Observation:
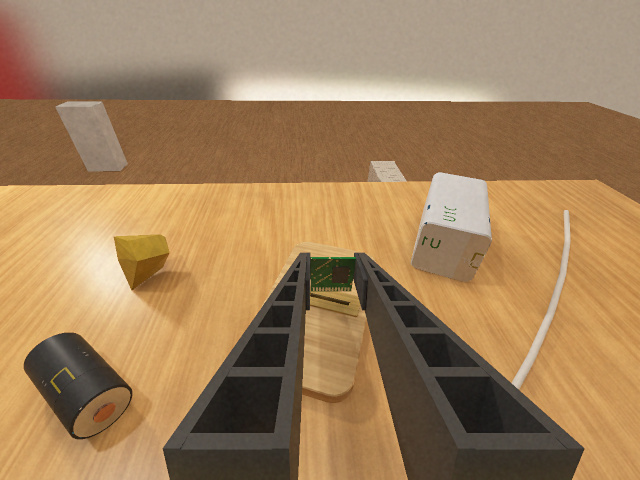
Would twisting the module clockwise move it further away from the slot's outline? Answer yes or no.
No
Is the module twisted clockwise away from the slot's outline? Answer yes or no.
No
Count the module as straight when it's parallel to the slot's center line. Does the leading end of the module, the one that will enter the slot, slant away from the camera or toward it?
away
